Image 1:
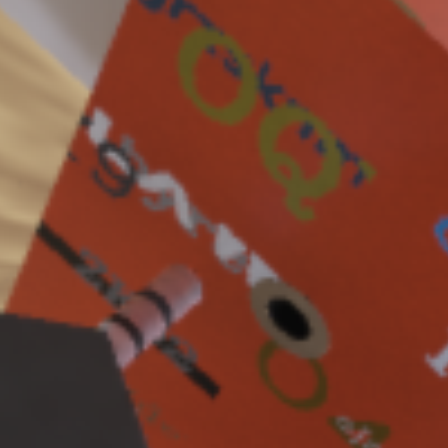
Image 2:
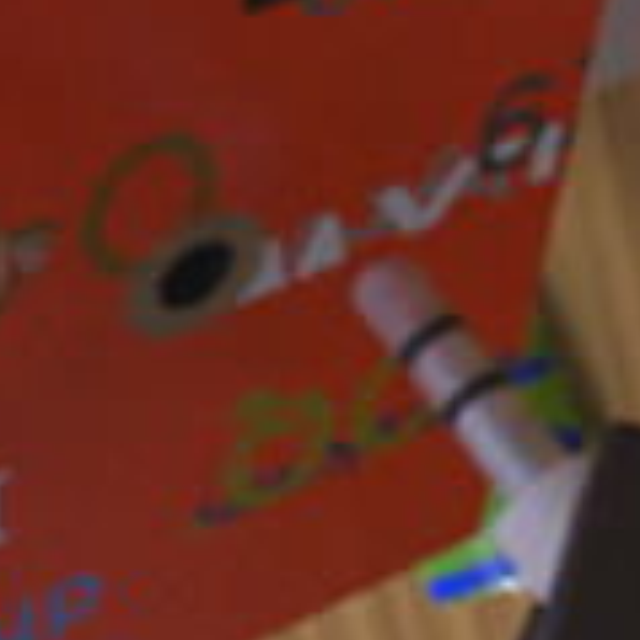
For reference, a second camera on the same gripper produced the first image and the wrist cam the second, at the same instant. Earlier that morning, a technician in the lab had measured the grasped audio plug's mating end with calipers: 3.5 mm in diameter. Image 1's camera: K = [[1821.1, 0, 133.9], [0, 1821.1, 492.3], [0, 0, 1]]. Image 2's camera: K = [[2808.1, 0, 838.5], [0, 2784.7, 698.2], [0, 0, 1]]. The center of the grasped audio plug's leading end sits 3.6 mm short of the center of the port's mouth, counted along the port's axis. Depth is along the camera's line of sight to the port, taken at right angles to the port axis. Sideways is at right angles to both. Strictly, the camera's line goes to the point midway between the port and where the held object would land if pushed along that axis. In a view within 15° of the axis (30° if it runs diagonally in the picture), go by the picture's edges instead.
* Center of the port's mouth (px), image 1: [289, 318]
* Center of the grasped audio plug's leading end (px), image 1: [188, 279]
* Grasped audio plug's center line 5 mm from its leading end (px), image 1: [147, 314]
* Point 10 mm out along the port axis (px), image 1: [206, 399]
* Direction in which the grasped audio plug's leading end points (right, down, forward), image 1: [0.62, -0.58, 0.53]
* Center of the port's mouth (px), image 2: [196, 275]
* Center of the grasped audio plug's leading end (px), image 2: [377, 272]
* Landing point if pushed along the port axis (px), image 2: [332, 222]
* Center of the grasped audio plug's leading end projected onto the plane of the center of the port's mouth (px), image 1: [218, 251]

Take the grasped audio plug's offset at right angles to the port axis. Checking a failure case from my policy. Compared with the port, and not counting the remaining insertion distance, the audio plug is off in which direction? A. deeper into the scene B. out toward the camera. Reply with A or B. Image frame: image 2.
A

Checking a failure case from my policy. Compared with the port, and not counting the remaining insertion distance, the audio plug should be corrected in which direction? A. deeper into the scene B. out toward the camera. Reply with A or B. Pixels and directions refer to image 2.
B

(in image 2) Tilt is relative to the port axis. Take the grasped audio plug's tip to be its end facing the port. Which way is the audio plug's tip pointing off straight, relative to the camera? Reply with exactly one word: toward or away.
toward

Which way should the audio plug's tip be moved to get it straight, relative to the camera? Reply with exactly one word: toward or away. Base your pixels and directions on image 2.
away

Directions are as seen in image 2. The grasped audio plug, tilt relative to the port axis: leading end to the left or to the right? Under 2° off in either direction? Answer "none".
Right

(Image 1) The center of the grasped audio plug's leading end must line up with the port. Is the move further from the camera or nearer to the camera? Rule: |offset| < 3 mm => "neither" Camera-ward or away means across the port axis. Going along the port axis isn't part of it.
neither

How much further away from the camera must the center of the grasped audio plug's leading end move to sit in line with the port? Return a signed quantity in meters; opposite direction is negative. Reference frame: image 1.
-0.001
